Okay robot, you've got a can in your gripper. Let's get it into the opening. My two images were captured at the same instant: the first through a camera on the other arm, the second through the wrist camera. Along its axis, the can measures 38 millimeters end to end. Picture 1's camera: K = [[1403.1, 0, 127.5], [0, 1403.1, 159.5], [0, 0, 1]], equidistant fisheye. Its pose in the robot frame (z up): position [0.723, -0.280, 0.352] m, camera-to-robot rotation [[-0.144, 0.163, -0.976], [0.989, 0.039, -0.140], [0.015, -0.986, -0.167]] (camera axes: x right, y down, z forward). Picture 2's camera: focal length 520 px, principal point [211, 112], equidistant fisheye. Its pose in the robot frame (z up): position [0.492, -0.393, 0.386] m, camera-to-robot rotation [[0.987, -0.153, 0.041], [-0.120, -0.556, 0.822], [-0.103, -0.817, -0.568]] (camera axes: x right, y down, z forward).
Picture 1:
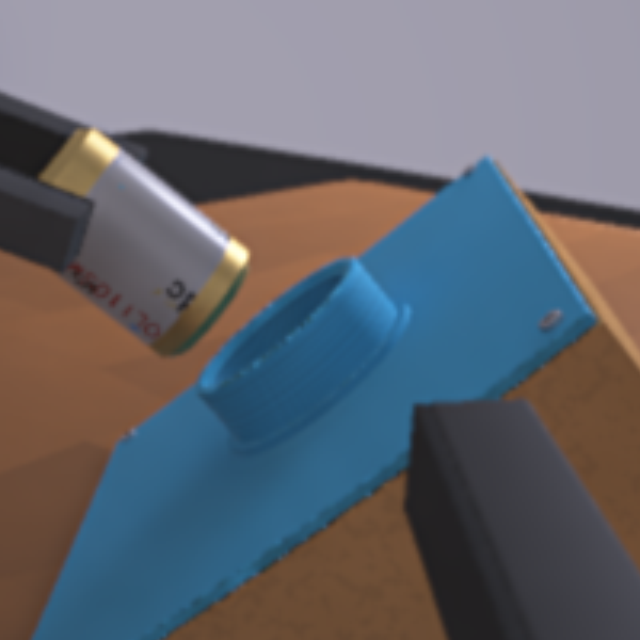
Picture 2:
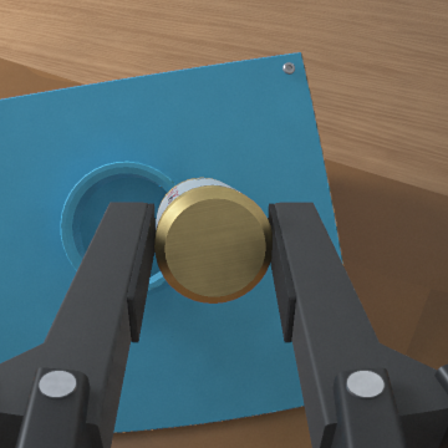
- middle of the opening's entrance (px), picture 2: [124, 227]
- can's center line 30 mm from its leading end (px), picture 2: [212, 241]
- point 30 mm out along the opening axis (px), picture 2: [103, 224]
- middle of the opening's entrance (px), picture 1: [273, 323]
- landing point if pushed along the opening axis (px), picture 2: [202, 223]
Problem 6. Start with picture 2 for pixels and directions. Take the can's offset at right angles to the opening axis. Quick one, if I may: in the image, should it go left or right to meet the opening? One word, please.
left
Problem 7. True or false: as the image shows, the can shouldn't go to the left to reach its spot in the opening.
False
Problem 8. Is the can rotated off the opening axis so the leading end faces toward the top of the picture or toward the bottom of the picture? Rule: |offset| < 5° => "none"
up
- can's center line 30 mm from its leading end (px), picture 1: [76, 202]
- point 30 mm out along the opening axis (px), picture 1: [171, 202]
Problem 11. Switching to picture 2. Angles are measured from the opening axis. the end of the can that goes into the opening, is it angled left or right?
left
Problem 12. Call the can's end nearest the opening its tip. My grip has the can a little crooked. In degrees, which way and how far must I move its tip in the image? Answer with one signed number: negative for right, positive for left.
-5°
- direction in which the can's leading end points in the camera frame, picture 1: [0.78, 0.62, 0.05]
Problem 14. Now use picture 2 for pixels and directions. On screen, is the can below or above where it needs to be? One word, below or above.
above
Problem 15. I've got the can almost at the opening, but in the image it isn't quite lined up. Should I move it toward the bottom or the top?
bottom
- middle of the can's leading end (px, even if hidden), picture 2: [201, 221]
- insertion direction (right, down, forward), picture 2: [0.00, 0.24, 0.97]
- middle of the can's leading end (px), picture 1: [212, 310]
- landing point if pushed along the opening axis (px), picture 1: [259, 365]
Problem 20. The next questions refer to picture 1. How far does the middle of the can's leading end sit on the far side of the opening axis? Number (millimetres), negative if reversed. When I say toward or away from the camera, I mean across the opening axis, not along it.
-21.4
